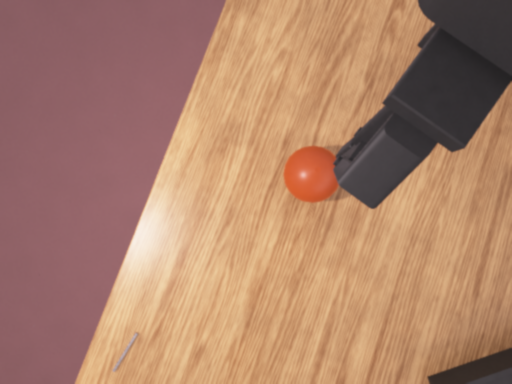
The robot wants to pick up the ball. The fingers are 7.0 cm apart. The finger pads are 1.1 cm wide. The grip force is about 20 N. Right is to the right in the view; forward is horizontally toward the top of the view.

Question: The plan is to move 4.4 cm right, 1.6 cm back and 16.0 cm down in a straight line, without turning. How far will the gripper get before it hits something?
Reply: All the way
